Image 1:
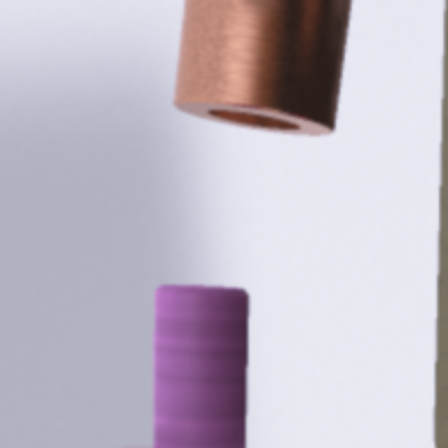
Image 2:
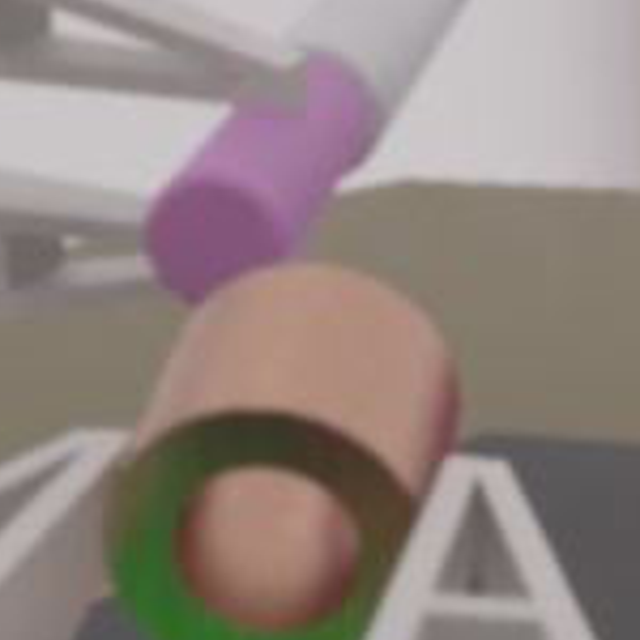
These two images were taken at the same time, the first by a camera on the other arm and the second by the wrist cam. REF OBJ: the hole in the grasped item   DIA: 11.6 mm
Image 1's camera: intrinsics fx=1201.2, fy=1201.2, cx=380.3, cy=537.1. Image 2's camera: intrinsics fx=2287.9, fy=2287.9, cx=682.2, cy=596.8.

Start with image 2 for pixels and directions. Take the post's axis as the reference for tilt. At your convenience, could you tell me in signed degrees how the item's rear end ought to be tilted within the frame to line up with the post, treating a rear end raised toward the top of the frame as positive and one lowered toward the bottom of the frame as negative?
+6°

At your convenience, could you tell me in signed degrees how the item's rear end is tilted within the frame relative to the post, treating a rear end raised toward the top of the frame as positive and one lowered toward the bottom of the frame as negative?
-6°

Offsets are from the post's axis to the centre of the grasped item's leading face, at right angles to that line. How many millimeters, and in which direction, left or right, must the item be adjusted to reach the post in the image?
11.2 mm, left

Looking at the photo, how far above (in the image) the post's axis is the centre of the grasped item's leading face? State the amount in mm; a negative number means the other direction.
-4.8

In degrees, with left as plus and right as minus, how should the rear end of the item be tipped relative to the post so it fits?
+2°

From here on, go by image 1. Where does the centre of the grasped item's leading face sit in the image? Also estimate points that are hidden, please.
(254, 120)

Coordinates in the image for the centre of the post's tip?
(202, 286)

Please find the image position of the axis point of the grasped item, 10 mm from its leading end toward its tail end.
(264, 34)

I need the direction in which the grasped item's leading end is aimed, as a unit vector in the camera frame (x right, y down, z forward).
[-0.15, 0.97, 0.19]

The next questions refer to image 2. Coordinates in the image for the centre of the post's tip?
(213, 243)

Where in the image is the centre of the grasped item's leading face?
(316, 396)

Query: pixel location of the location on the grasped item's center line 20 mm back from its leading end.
(271, 539)

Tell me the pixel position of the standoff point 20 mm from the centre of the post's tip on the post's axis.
(148, 328)

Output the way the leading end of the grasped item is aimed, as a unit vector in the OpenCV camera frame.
[0.00, -0.52, 0.86]

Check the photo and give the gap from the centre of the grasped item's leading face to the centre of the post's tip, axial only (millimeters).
19.9 mm

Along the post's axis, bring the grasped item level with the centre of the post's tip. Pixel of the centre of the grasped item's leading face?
(363, 305)

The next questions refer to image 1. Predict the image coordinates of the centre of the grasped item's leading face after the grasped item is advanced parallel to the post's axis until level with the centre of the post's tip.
(250, 285)
